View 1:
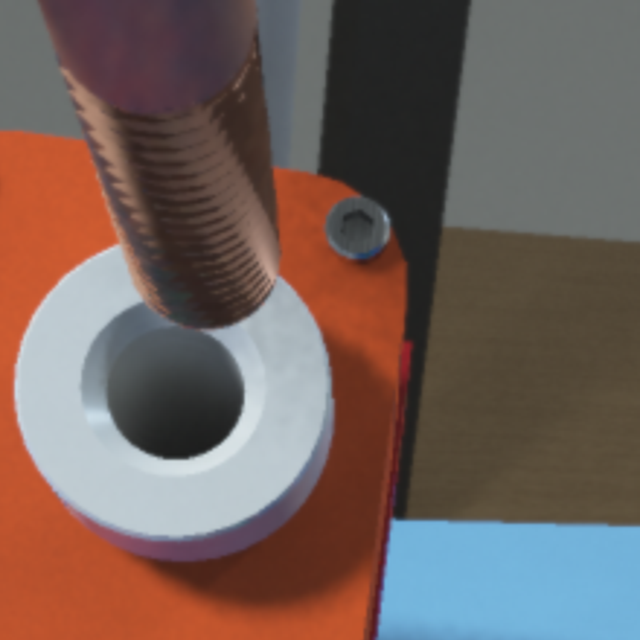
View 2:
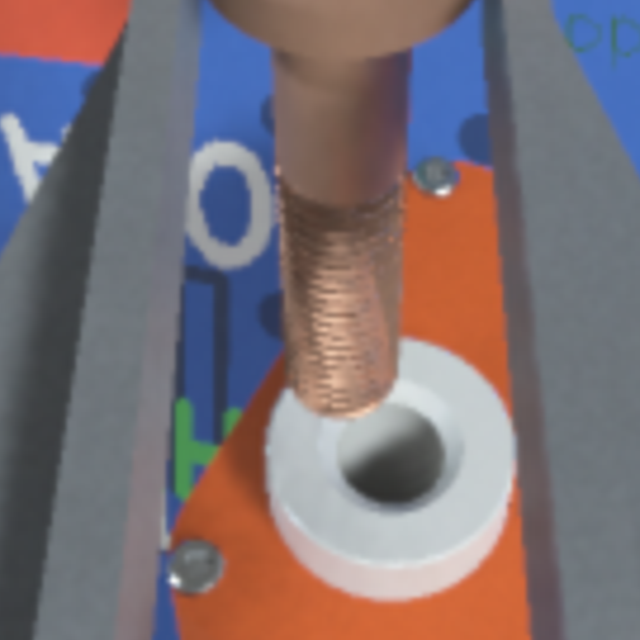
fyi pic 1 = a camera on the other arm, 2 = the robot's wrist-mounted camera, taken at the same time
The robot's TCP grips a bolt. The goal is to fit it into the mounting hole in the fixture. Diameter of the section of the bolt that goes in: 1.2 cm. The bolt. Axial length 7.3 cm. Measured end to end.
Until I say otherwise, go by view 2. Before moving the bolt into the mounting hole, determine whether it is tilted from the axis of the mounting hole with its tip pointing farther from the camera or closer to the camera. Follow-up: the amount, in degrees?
closer, 1°
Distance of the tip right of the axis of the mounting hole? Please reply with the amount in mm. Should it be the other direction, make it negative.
-5.6
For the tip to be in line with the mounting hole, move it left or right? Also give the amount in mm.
right, 5.6 mm
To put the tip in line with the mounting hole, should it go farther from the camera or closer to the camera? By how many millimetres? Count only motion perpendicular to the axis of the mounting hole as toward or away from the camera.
farther, 2.2 mm
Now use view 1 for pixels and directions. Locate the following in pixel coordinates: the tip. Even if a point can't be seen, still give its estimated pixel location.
(205, 260)
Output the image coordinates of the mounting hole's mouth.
(173, 385)
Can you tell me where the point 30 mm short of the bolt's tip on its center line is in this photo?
(164, 70)
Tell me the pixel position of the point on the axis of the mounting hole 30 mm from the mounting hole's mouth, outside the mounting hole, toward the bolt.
(126, 253)
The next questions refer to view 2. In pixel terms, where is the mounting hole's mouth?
(390, 444)
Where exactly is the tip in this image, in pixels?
(341, 371)
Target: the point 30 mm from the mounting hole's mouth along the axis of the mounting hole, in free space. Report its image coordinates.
(398, 300)
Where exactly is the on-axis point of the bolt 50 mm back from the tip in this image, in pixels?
(341, 49)
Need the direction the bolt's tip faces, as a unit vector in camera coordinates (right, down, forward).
[0.00, 0.71, 0.71]
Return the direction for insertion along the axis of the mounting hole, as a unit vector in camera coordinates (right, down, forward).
[0.00, 0.70, 0.72]
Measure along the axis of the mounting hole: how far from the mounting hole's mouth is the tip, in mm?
19.6 mm
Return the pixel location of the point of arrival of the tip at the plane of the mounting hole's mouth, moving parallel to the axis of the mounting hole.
(340, 460)
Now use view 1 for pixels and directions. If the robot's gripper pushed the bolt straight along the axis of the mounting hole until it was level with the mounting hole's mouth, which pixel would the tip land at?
(225, 345)
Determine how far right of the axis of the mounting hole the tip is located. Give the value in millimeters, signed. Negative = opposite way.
5.5
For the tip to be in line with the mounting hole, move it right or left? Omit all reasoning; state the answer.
left
